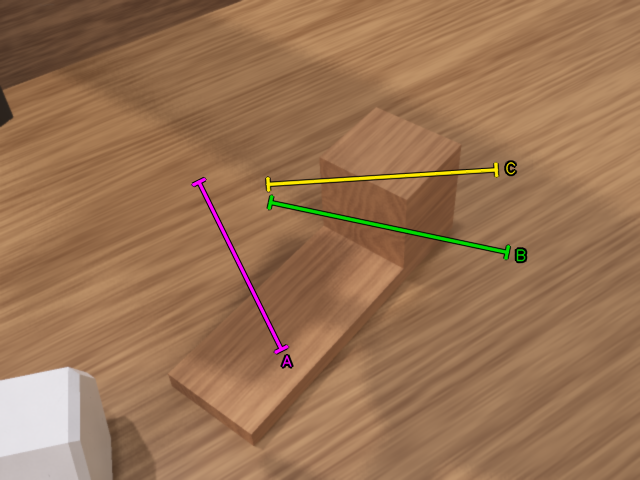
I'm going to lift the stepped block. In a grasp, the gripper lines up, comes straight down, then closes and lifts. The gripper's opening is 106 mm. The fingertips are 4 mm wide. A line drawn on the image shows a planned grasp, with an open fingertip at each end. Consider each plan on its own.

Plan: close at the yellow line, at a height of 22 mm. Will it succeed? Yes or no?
No

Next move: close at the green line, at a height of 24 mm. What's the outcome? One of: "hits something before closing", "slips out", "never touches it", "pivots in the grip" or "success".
slips out
